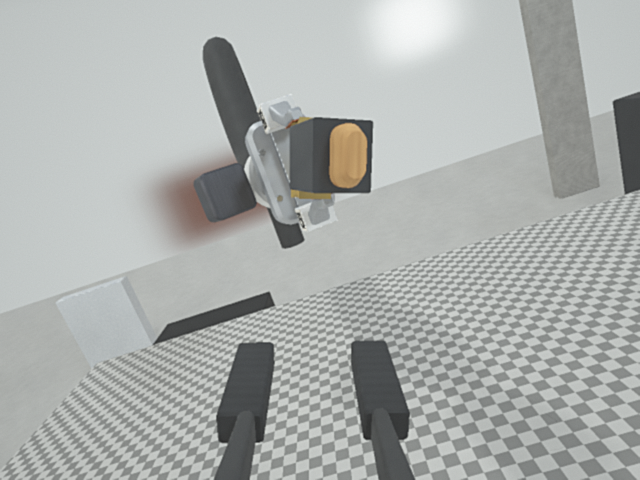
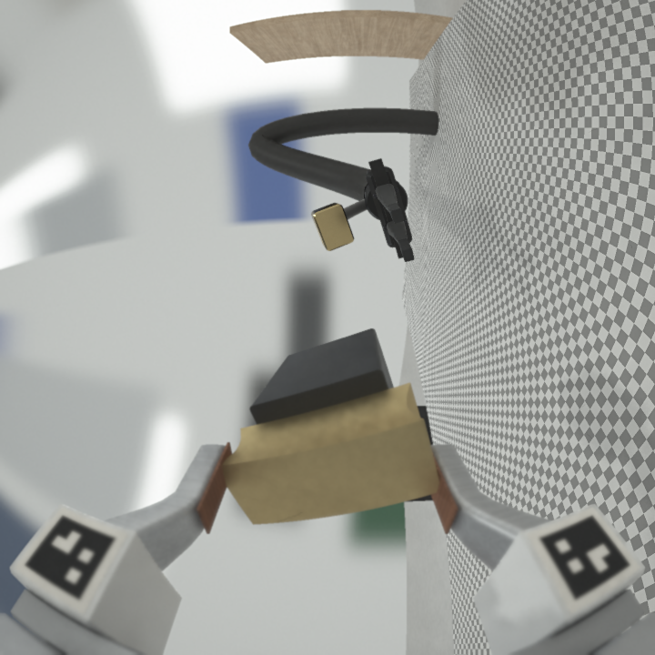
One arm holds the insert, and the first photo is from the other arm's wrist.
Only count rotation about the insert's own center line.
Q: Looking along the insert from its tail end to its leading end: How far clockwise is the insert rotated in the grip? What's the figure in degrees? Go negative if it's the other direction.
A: -20
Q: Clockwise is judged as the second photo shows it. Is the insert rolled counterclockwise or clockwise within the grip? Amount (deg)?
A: 20° counterclockwise
